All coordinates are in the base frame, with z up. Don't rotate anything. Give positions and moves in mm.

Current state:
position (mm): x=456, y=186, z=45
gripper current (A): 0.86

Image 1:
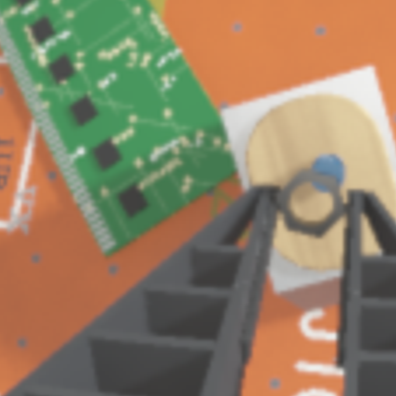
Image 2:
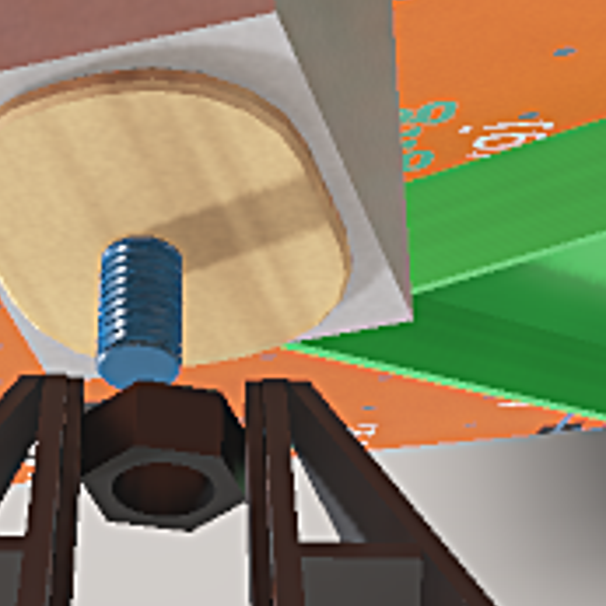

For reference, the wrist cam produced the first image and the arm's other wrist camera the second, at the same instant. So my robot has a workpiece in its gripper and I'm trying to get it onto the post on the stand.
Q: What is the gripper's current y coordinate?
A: 186 mm
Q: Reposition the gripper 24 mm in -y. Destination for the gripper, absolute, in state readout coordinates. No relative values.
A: x=456, y=162, z=45
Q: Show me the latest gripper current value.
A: 0.86 A
